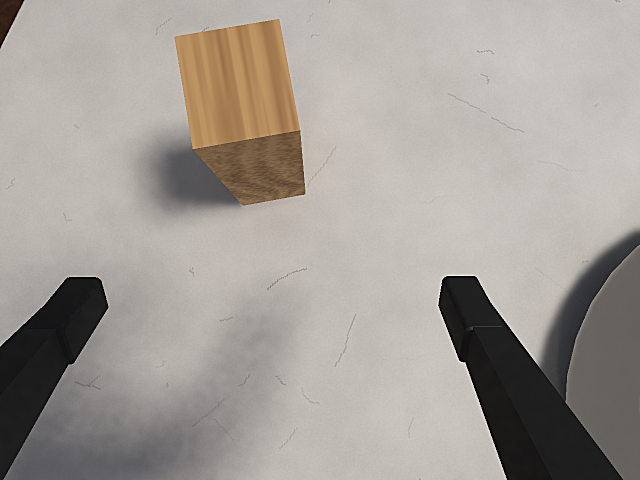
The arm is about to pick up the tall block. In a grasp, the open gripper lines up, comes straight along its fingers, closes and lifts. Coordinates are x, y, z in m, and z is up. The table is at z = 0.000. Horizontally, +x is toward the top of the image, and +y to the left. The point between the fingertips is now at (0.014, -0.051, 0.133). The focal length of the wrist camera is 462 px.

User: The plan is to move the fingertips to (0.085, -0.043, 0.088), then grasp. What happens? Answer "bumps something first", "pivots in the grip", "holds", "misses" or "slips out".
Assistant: holds

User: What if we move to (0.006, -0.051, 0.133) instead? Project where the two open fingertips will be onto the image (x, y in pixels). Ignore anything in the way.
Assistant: (104, 323) and (440, 322)

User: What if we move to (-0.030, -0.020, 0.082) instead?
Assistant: (76, 414) and (316, 412)

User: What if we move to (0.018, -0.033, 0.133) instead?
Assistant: (36, 273) and (370, 272)
